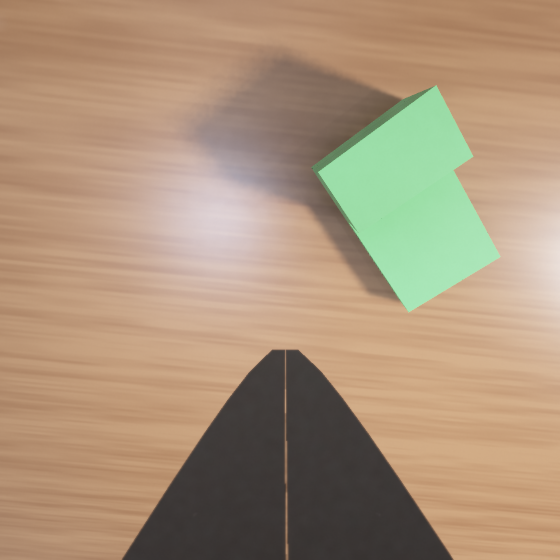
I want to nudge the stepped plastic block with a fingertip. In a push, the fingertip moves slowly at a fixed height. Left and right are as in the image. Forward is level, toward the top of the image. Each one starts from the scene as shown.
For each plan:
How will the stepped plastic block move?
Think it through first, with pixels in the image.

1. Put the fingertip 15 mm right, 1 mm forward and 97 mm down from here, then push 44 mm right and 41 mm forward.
Center of mass: [398, 194]
Path: [311, 264] to [397, 191]
The line of the push goes through the center of mass.
That leaves almost no lever to turn it.
Answer: It slides along with almost no turn.

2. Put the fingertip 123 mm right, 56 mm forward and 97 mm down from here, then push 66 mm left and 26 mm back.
Center of mass: [398, 194]
Path: [524, 164] to [391, 213]
Looking along the push, its line passes 10 mm left of the center of mass.
Pushing on the left turns it clockwise.
Answer: It slides, and turns clockwise by about 30° (seen from above).

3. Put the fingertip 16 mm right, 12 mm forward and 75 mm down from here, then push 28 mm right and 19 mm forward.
Center of mass: [398, 194]
Path: [316, 257] to [375, 219]
The line of the push goes through the center of mass.
That leaves almost no lever to turn it.
Answer: It slides along with almost no turn.
